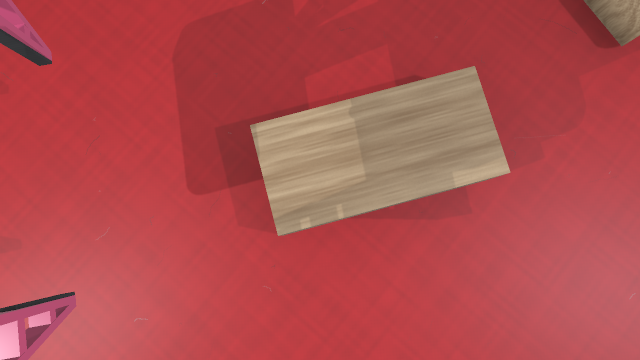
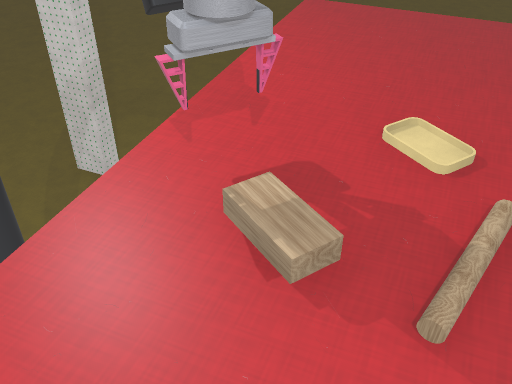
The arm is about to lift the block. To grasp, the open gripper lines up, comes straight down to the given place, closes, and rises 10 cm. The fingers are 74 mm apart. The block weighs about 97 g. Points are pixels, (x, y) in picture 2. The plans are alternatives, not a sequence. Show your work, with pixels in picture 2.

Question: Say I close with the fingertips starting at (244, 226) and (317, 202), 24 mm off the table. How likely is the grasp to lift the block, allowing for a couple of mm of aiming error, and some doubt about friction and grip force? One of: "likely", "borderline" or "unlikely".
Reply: Way in: clear.
The fingers overlap it by 4 mm from their tips.
Width at the pads: 52 mm
Once gripped, the pads press on it about 5° from head-on.
Weight: about 97 g
Center of mass: (279, 222), 1 mm horizontally from the middle of where it's gripped
The pads can hold that.
Answer: likely

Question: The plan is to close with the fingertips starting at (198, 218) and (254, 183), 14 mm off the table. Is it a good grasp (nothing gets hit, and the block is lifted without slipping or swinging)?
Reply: Way in: clear.
The fingers overlap it by 14 mm from their tips.
They only catch its edge, so the first finger pushes it aside.
Answer: No.

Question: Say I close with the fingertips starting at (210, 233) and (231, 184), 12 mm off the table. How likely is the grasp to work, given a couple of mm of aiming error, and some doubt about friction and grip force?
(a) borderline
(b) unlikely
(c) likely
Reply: Way in: clear.
The fingers overlap it by 16 mm from their tips.
They meet a corner or a slope.
That's too steep for friction to hold.
Answer: b

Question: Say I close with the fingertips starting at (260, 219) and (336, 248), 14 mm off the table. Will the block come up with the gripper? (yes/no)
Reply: Way in: a finger hits the block at (258, 208).
Answer: no

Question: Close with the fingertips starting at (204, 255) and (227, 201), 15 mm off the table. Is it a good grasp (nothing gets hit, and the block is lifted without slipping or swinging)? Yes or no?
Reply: Way in: a finger hits the block at (225, 189).
Answer: No
